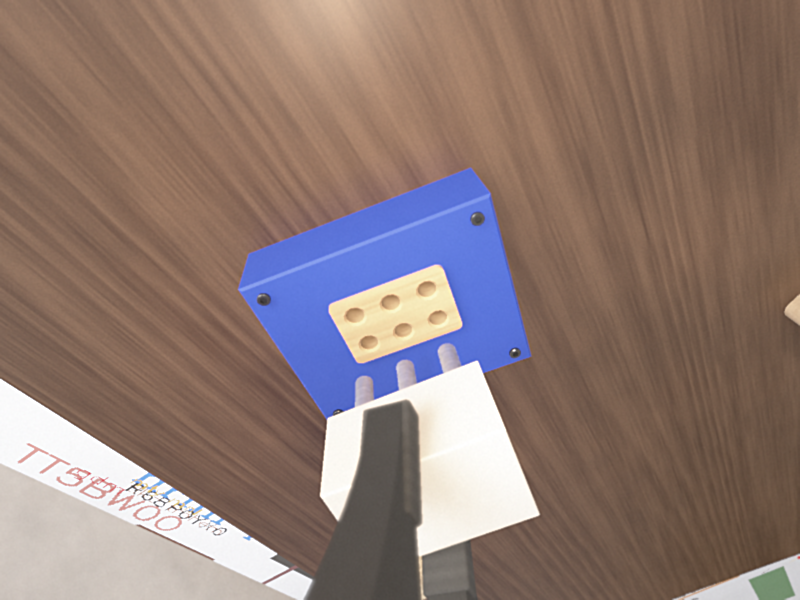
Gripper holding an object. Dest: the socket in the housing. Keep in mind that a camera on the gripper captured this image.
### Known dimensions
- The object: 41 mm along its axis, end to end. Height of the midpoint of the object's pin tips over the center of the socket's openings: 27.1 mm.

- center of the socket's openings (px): (397, 318)
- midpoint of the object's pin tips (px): (413, 383)
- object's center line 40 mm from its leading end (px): (433, 502)
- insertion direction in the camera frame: [-0.12, -0.56, 0.82]
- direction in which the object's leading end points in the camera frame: [-0.08, -0.44, 0.90]
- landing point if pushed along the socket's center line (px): (401, 325)
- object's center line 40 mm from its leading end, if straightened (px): (441, 520)
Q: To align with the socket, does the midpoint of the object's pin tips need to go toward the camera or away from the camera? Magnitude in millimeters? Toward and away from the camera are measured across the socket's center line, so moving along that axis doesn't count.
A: toward, 3 mm
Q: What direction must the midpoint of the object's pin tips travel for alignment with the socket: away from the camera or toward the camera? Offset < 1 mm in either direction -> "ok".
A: toward
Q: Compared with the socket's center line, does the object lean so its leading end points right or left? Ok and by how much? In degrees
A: right, 1°
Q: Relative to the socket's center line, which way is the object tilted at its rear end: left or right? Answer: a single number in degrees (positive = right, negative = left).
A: -1
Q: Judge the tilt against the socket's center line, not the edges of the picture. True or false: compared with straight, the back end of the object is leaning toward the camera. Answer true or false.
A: true
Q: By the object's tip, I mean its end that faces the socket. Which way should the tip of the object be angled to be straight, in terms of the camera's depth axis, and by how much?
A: Toward the camera, 9°
